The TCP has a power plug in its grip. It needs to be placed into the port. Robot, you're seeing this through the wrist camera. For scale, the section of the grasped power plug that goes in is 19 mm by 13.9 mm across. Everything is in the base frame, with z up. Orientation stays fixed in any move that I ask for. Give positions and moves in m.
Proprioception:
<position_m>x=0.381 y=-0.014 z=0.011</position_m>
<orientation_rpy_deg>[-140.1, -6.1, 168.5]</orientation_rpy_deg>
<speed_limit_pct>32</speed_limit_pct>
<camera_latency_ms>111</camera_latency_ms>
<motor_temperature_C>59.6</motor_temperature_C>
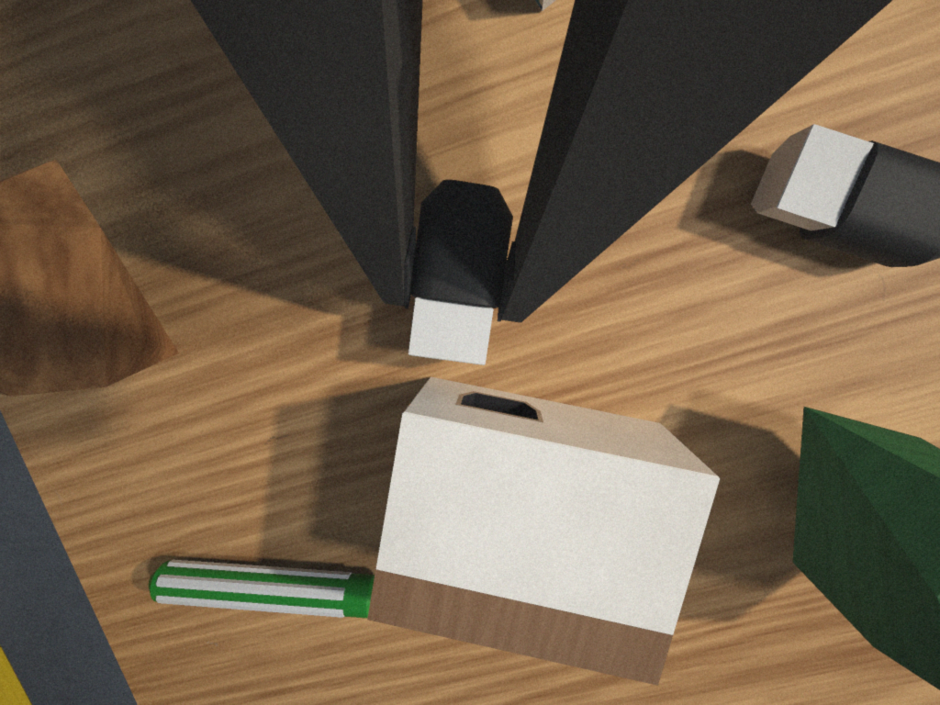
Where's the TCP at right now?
x=0.381 y=-0.014 z=0.011
